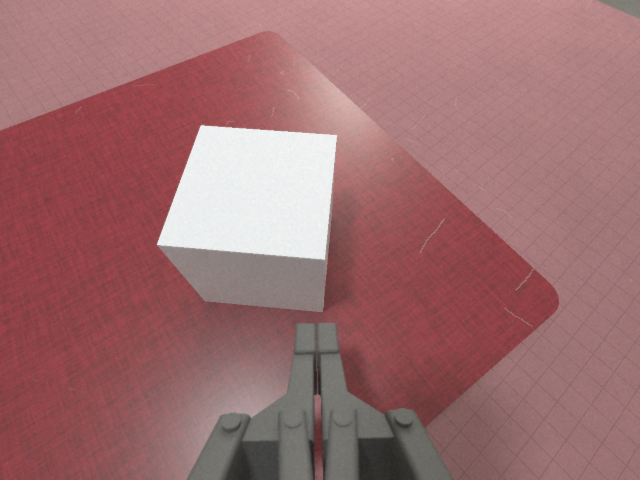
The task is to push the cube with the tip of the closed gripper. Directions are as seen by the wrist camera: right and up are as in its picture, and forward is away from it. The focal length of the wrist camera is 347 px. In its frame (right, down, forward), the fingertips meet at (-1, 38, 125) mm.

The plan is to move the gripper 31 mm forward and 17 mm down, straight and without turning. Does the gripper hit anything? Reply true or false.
false
